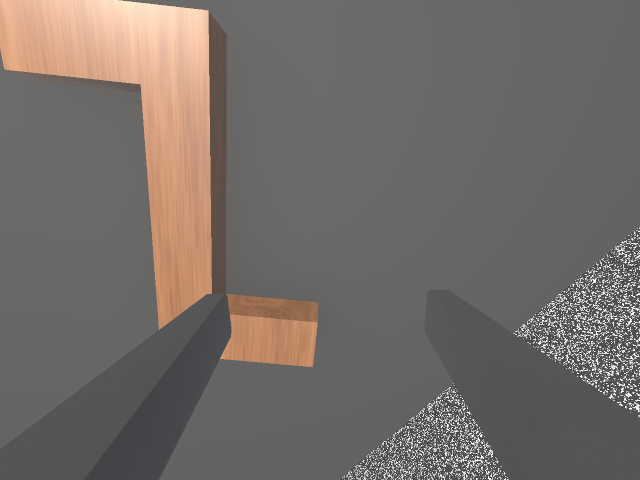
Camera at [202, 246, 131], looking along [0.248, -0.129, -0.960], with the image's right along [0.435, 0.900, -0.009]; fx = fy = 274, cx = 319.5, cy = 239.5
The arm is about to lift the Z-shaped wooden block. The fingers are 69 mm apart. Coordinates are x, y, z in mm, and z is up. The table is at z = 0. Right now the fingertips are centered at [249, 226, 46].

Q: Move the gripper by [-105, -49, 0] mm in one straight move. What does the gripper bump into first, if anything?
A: Nothing

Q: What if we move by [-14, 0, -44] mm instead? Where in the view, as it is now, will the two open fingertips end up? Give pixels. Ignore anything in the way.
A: [244, 242] and [383, 239]

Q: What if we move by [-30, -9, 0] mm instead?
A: [159, 249] and [369, 245]

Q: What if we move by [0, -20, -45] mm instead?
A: [225, 281] and [358, 279]

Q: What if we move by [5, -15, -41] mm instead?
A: [236, 288] and [372, 286]
